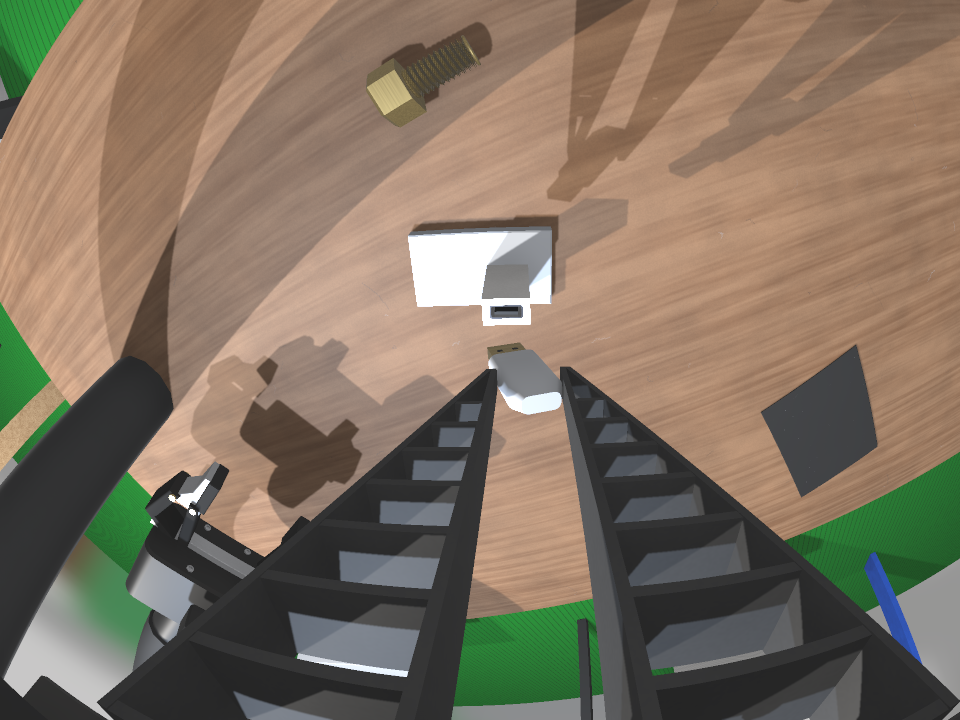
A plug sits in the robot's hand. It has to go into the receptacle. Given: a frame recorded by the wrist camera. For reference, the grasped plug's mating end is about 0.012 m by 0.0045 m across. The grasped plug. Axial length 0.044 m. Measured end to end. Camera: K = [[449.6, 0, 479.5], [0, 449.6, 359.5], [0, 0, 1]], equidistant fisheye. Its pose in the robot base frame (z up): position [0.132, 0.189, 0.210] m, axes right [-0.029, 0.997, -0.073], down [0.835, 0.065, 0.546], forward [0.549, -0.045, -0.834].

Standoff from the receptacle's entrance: 30 mm
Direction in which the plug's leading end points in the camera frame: [-0.18, -0.34, 0.92]
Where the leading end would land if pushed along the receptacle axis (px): x=506, y=311

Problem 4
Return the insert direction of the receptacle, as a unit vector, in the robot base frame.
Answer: [0.00, 0.00, -1.00]

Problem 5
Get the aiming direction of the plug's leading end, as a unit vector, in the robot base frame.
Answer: [0.23, -0.24, -0.94]

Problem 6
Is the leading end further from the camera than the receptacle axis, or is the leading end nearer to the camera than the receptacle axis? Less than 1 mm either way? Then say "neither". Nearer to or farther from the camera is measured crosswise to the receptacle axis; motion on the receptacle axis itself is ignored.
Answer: neither

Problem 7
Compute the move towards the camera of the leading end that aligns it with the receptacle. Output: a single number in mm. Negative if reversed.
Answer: 0
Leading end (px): x=504, y=350

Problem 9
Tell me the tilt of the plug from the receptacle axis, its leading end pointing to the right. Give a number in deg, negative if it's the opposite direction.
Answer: -14

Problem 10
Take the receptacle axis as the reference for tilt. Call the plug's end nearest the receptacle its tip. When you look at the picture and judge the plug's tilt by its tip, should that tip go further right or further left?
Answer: The tip should go further right.

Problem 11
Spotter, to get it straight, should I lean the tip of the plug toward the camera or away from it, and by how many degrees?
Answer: Toward the camera, 14°
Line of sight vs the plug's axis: 23°
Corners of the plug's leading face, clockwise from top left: x=486, y=347, x=520, y=342, x=520, y=353, x=488, y=359
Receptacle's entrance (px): x=506, y=311
